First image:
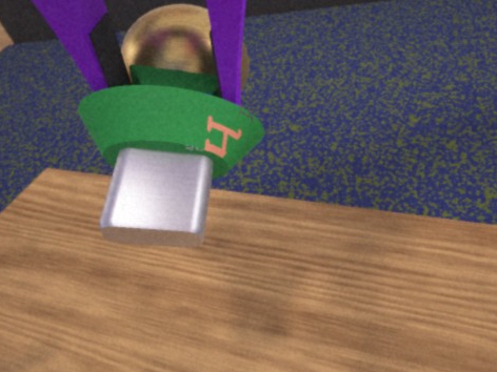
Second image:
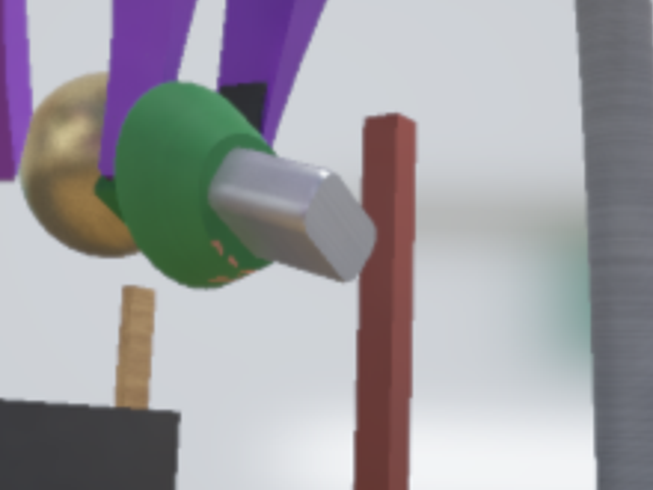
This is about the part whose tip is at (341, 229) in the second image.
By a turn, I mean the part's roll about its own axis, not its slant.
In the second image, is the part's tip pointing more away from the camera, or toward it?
Toward
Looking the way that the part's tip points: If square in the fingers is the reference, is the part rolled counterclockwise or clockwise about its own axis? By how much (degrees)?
Counterclockwise, 12°
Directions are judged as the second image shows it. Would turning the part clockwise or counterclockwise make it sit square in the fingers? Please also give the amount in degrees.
Counterclockwise, 12°
